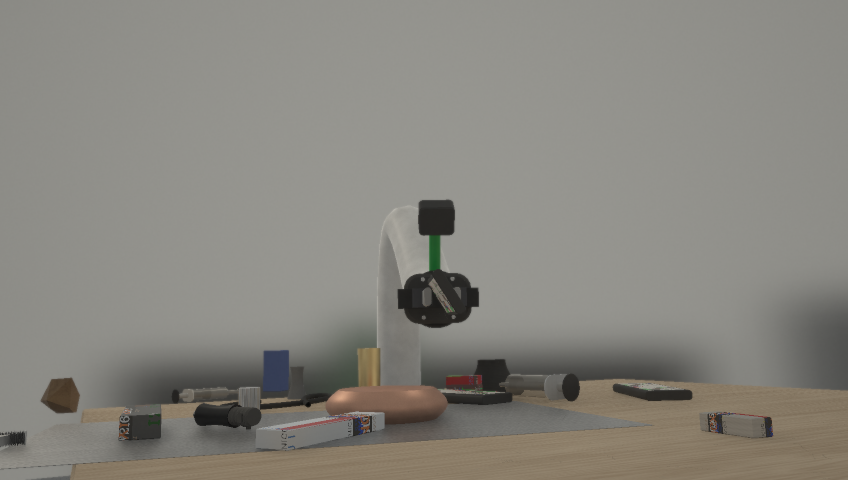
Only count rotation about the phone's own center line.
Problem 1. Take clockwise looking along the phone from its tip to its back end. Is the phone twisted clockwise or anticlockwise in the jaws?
anticlockwise
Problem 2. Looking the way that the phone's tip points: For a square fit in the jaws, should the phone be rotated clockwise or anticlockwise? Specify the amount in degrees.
anticlockwise, 31 deg
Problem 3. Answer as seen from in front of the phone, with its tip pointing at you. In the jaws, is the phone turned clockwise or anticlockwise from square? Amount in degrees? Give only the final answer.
anticlockwise, 31 deg
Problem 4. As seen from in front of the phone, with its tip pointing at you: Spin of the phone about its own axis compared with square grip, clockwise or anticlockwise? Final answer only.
anticlockwise
